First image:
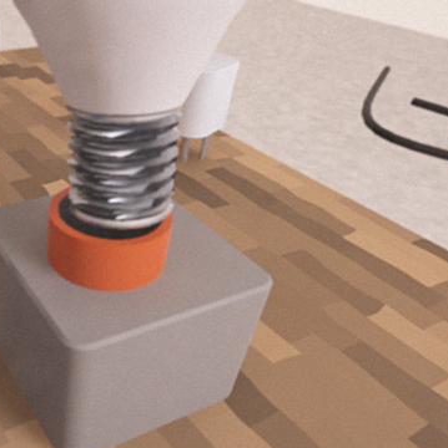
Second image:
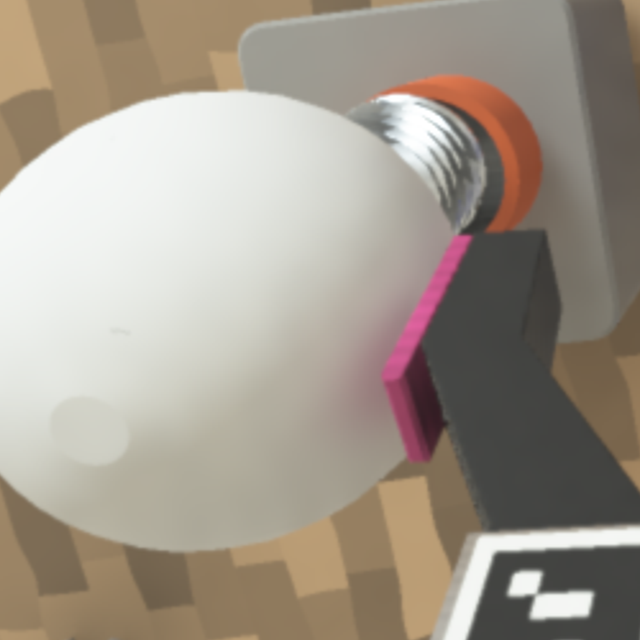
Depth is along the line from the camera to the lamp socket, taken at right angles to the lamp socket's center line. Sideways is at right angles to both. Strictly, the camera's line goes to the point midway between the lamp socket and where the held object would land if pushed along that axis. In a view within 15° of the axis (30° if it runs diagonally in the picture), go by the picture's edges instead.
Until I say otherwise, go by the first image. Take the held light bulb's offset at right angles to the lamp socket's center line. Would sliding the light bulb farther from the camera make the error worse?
No
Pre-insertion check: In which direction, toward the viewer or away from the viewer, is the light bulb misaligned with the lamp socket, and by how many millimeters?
Toward the viewer, 0.9 mm
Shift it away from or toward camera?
Away
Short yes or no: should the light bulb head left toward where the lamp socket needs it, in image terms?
Yes
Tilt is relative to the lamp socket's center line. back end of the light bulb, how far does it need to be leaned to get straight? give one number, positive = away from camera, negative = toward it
-5°
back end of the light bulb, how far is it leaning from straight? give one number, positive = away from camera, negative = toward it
+5°
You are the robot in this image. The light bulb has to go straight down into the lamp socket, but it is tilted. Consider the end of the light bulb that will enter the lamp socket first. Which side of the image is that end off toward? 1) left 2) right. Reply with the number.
2
